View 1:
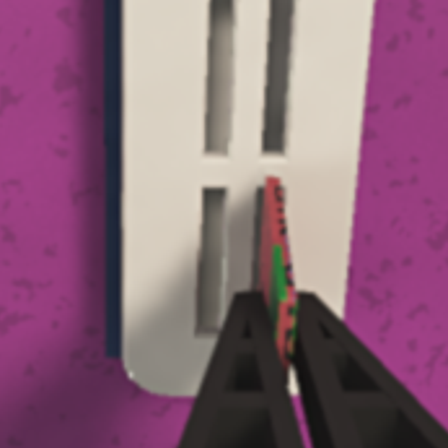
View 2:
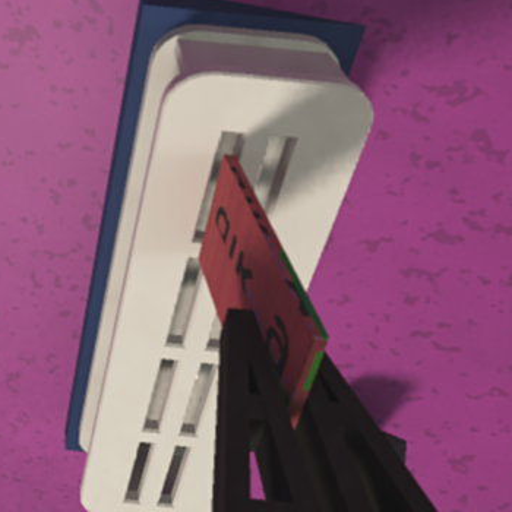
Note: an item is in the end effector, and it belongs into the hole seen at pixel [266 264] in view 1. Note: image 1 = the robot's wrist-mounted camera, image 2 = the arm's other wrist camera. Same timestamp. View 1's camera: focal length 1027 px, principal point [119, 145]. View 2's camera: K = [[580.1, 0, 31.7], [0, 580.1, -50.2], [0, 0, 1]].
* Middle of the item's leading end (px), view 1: [267, 246]
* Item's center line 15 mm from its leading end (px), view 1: [273, 303]
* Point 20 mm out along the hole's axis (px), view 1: [285, 338]
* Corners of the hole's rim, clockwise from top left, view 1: [259, 188], [283, 188], [273, 335], [250, 335]
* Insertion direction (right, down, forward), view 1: [0.00, -0.39, 0.92]
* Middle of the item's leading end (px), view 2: [215, 208]
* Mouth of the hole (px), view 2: [218, 190]
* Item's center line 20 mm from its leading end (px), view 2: [260, 314]
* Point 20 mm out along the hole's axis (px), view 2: [251, 297]
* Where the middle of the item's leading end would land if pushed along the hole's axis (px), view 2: [214, 204]
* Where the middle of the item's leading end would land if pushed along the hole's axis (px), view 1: [267, 244]

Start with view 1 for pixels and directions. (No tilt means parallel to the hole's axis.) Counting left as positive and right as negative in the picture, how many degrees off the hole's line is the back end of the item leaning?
5°

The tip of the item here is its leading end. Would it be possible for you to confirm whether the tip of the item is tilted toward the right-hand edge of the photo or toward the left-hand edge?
It is tilted toward the right-hand edge.

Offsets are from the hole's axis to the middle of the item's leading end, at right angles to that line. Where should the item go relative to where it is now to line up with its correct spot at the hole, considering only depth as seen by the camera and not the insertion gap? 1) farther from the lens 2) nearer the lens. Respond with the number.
1

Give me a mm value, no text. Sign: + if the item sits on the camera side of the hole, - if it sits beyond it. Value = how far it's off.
3.3

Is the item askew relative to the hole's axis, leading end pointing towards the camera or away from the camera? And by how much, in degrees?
1 degree towards
